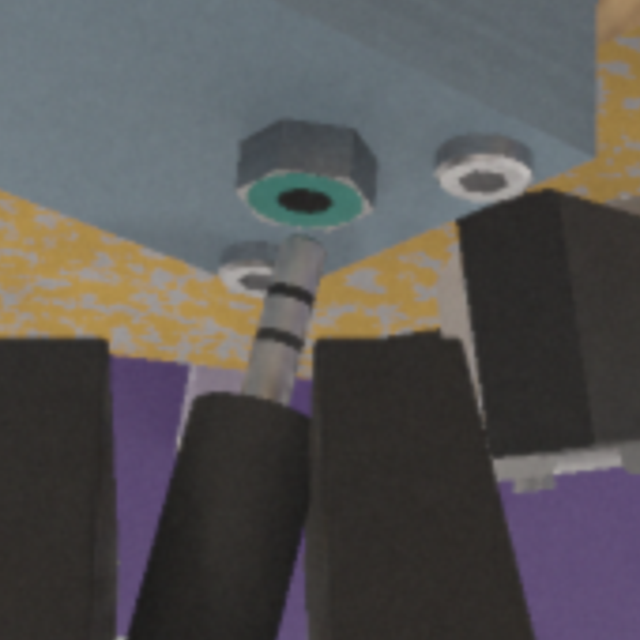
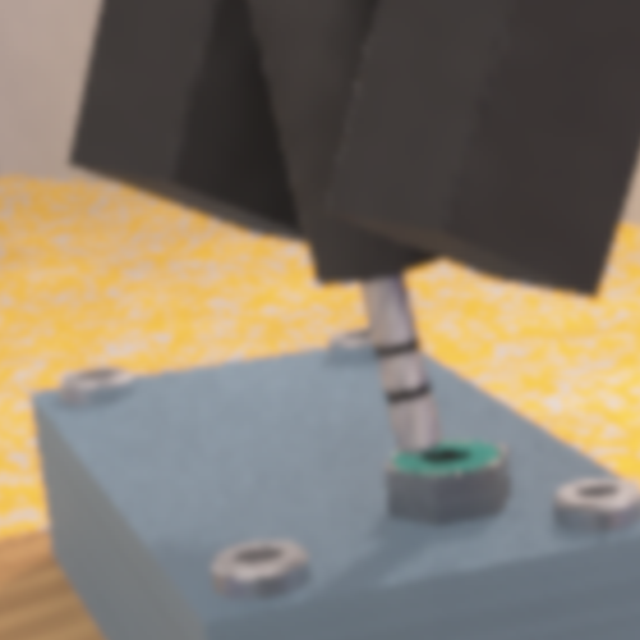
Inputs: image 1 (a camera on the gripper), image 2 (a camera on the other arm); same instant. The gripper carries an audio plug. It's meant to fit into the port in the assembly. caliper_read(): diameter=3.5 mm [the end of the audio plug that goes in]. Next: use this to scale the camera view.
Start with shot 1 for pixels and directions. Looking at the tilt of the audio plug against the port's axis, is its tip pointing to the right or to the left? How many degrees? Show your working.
Tip at (305, 242)
20 mm back along its center line: (237, 502)
If it were straight, that would be at (281, 508)
The difference has a component of 45.1 px to the left
At about 14.75 px/mm, that's 45.1 / 14.75 = 3.1 mm
Its rear end leans asin(3.1 / 20) = 9° that way, so its tip points to the right
So: Right, 9 degrees
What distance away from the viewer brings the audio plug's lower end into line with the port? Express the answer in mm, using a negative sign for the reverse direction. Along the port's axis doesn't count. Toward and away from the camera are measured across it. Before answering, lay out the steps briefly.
Shot 1: tip at (305, 242), port at (304, 201)
Shot 2: tip at (421, 450), port at (446, 456)
Let g be the gap along the axis, d the offset away from shot 1's camera, and s the offset to the right in shot 1
s ≈ 0.3 mm
In shot 1 it looks 3.0 mm out along the axis: 0.9 g + 0.44 d = 3.0
In shot 2 it looks 0.6 mm out along the axis: 0.96 g - 0.24 d - 0.17 s = 0.6
Solving: g = 1.6 mm, d = 3.6 mm
So: -3.6
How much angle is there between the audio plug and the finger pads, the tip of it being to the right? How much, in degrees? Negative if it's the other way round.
+15
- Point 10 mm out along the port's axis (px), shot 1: (293, 330)
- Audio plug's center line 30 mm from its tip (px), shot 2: (331, 56)
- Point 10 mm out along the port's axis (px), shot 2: (435, 331)
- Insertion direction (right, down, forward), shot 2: [0.05, 0.95, 0.30]
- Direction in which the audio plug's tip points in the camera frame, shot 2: [0.19, 0.95, 0.23]
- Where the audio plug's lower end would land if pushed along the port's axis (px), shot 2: (423, 470)
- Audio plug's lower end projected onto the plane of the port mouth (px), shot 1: (306, 222)
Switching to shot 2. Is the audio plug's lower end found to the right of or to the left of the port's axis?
Left
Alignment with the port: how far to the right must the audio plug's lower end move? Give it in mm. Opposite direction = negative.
+1.8
